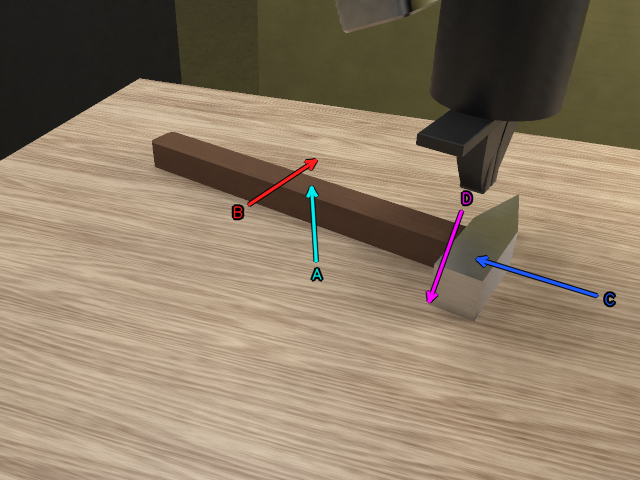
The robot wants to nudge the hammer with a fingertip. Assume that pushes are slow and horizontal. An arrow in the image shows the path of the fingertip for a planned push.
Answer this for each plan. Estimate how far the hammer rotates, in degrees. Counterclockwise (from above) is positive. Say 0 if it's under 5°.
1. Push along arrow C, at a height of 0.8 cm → 0
